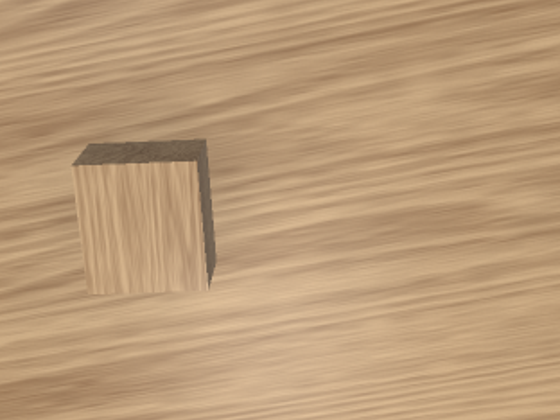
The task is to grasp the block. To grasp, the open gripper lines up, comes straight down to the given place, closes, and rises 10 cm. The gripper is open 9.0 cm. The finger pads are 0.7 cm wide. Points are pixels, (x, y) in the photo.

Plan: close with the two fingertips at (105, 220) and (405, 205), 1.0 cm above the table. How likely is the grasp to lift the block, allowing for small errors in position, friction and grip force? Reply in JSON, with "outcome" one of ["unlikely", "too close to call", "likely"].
{"outcome": "unlikely"}
